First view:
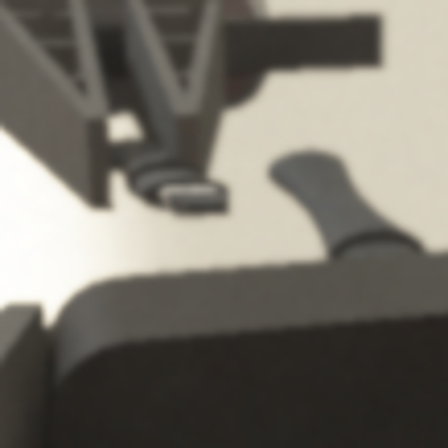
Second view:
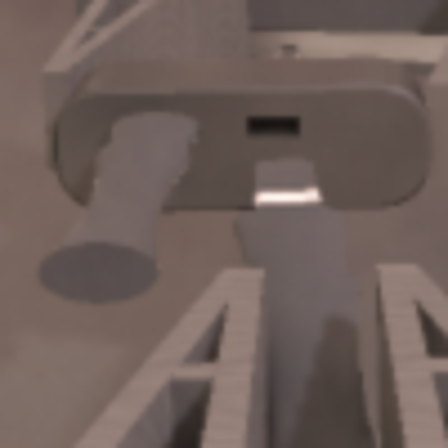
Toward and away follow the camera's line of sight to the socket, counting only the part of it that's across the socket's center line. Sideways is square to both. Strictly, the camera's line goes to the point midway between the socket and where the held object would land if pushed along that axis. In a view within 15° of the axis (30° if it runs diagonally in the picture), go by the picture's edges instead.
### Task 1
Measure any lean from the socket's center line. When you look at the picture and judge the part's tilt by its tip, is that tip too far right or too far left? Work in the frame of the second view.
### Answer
The tip is too far left.
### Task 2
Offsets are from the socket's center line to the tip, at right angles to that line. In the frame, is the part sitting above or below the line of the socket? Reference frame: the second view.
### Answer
Above
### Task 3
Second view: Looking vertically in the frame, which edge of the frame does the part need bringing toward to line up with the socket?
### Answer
The bottom edge
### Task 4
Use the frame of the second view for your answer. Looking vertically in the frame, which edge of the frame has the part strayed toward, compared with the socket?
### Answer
The top edge
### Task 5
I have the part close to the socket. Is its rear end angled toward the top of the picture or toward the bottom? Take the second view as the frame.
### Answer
Bottom
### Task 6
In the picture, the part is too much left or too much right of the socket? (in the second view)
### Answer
Too much right
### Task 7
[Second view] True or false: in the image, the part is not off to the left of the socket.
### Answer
True
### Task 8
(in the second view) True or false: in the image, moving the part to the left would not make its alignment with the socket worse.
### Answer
True
